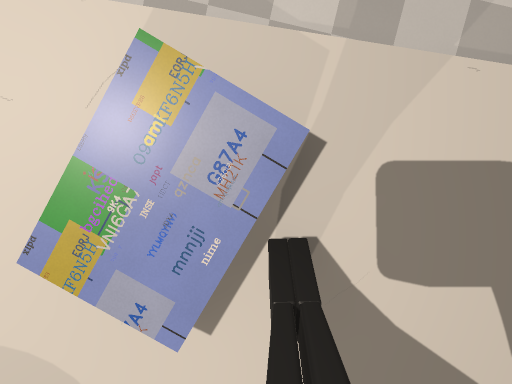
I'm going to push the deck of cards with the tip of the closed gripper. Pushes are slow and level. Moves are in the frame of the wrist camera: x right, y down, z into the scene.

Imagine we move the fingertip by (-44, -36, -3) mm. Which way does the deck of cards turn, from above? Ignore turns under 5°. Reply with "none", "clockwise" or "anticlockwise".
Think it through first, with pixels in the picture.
The push goes from (287, 257) to (171, 164).
In the picture, it goes mostly left.
The center of mass is at (167, 195).
The push's line passes above the center of mass.
Pushing left, above the center of mass, turns it counterclockwise.
Answer: anticlockwise
